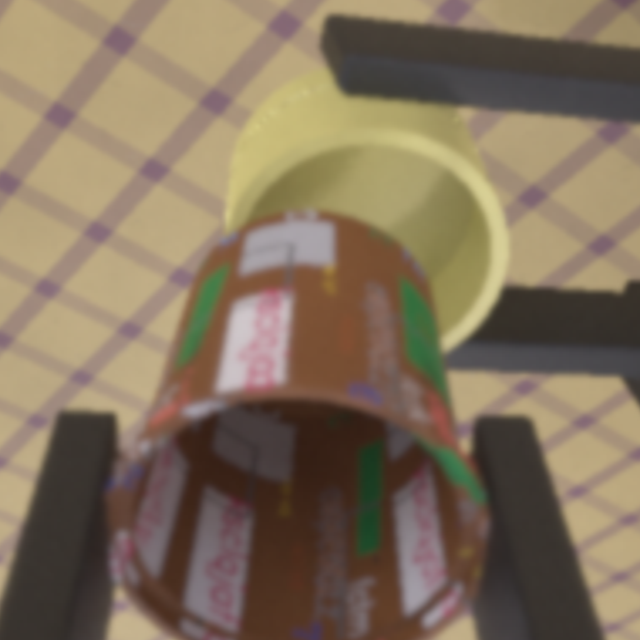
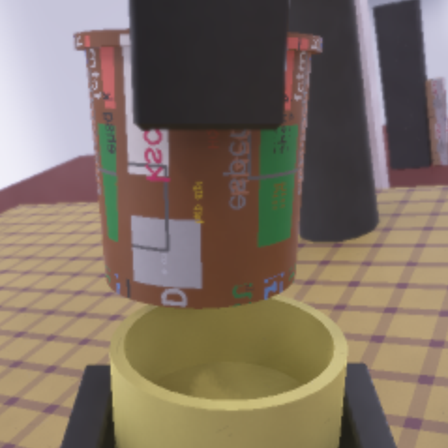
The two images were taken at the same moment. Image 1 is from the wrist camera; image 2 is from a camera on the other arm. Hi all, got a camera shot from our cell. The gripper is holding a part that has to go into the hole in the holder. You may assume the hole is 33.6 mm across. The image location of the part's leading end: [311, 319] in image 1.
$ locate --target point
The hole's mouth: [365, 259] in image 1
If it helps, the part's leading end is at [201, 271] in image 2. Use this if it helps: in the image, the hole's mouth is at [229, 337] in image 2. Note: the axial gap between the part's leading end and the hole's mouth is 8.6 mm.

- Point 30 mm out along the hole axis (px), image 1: [385, 405]
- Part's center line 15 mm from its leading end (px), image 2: [200, 183]
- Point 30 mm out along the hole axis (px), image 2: [232, 153]
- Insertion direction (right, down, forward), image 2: [-0.02, 0.95, 0.32]
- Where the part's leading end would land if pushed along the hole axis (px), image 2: [201, 318]
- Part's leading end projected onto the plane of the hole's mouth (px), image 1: [309, 282]

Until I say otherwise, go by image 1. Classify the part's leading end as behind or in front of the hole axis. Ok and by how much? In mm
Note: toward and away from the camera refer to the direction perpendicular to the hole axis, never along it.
2.8 mm behind

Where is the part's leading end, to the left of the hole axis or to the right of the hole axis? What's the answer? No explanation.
Left

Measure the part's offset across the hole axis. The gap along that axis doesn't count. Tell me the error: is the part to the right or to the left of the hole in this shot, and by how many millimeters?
To the left, 7.7 millimeters

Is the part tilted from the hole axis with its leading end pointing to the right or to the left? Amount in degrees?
3.6° right

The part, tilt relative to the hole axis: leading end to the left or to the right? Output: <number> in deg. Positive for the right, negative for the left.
+3.6

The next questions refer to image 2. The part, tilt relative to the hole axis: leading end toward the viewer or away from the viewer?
Toward

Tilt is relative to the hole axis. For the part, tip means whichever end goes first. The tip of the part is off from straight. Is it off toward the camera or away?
toward

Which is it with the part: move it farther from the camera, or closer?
Move it closer to the camera, 6.7 mm.

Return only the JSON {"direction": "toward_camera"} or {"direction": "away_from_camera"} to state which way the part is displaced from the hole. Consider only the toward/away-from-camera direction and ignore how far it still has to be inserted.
{"direction": "away_from_camera"}
